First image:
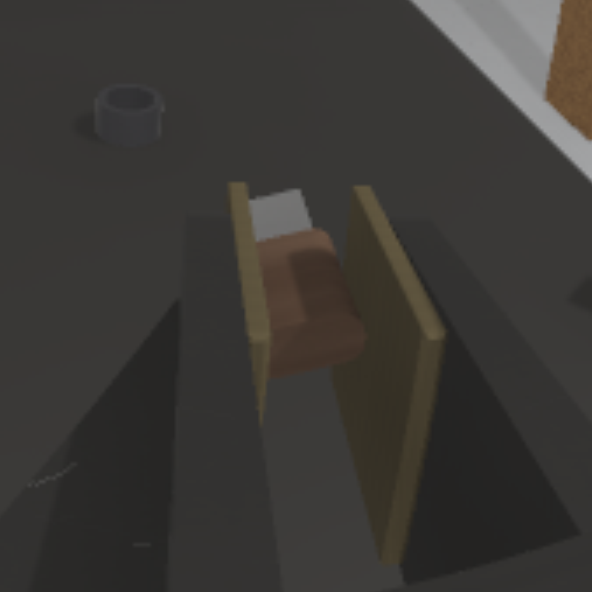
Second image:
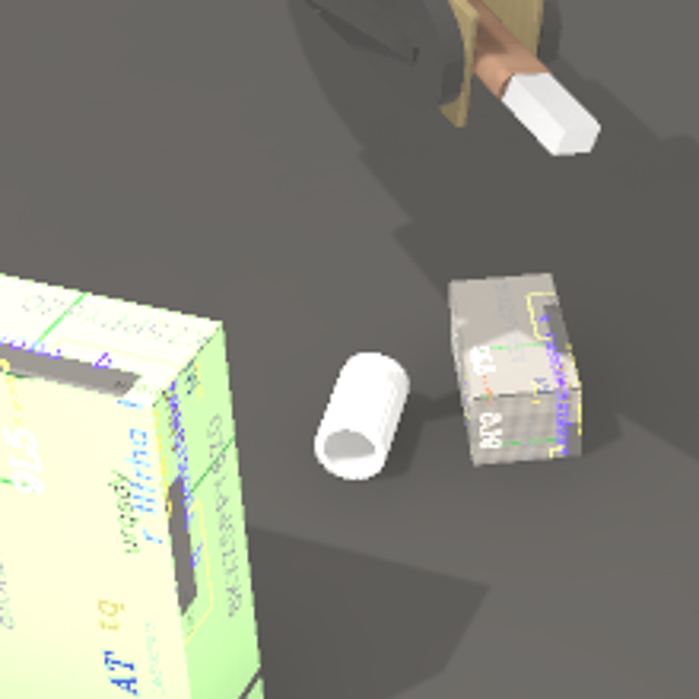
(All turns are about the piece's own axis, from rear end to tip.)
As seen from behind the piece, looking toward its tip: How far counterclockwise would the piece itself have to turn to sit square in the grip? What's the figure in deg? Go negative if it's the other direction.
-16
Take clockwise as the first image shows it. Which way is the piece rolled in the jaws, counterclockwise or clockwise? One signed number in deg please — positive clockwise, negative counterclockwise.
-16
